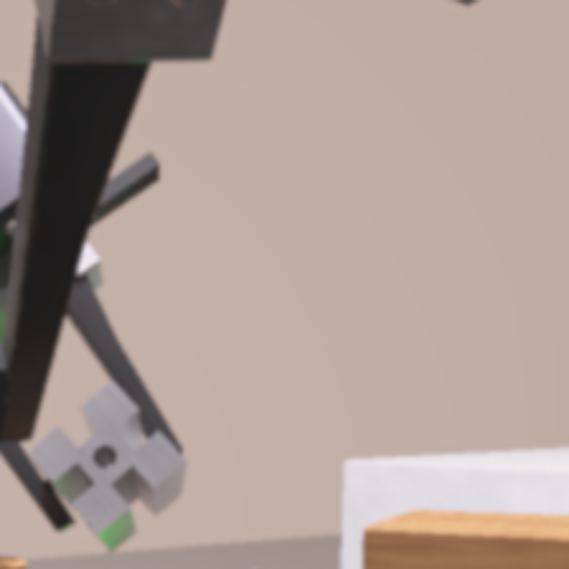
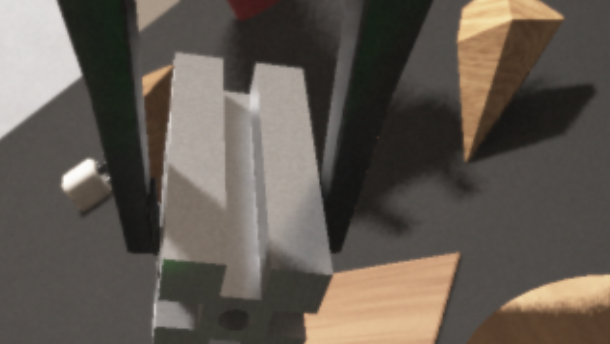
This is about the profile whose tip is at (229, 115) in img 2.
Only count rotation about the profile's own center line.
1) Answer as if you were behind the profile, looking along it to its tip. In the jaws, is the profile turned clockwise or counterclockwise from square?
Clockwise

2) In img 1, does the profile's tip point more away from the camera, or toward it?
Toward

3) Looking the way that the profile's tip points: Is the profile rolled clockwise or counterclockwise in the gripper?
Clockwise
